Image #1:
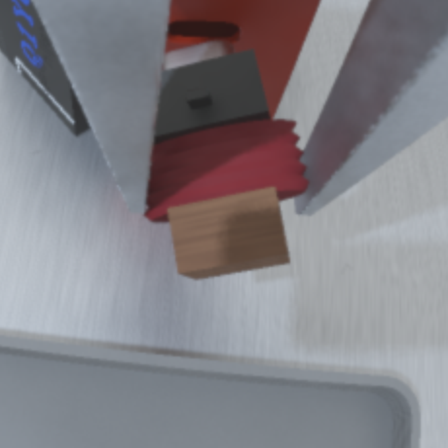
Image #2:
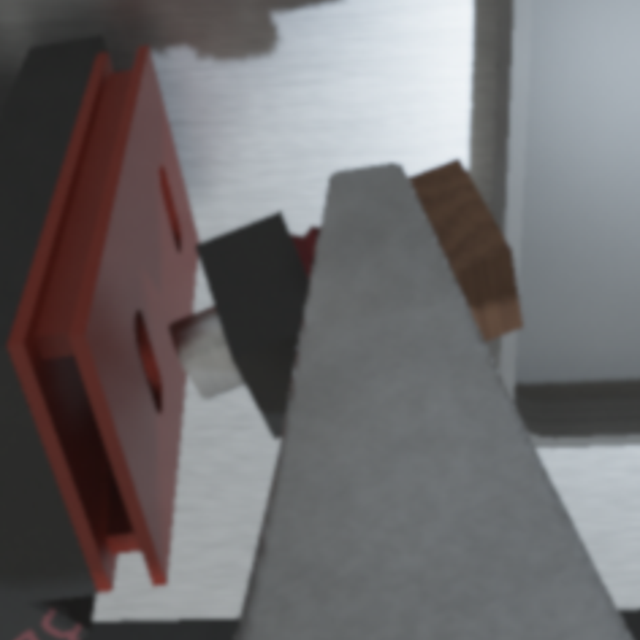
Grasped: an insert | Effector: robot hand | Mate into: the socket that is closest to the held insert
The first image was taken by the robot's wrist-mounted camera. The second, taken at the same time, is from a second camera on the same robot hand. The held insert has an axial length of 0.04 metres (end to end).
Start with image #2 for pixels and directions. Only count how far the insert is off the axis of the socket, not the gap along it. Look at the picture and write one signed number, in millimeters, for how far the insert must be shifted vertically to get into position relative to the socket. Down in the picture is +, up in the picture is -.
-0.7 mm
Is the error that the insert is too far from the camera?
Yes
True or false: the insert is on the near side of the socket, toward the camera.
False
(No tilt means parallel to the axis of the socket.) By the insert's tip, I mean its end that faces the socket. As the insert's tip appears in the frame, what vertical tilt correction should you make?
Tip tilted up
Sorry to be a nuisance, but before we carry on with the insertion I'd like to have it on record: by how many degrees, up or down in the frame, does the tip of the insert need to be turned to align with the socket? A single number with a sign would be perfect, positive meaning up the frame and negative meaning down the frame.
+13°
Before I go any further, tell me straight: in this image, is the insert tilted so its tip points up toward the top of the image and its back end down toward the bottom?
No
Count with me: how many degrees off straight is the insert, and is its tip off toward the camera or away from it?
4 degrees, toward the camera.
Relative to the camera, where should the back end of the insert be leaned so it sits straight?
Toward the camera
